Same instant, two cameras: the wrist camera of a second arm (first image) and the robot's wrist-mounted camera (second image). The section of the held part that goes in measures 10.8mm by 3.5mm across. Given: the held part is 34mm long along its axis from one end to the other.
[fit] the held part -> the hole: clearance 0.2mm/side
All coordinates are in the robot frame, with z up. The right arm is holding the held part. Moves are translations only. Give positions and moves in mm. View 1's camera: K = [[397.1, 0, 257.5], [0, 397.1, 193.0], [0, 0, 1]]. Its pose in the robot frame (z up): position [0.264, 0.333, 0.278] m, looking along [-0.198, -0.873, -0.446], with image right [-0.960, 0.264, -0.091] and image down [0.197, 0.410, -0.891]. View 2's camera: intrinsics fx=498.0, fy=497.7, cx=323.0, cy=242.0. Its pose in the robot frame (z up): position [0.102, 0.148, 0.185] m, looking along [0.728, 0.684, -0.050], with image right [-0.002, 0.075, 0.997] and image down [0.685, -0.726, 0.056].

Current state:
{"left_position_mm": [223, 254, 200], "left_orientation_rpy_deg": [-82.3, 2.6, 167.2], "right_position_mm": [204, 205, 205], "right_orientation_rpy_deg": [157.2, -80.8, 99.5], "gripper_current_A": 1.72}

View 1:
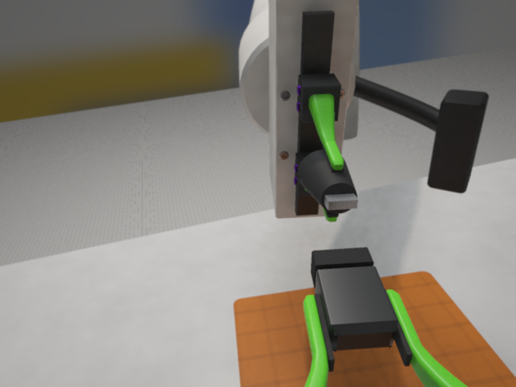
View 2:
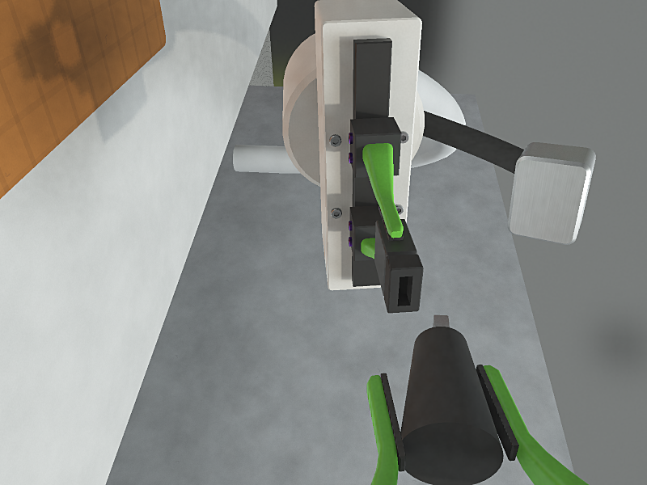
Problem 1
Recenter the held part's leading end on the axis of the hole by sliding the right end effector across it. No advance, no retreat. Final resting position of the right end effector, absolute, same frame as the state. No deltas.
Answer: [210, 203, 202]
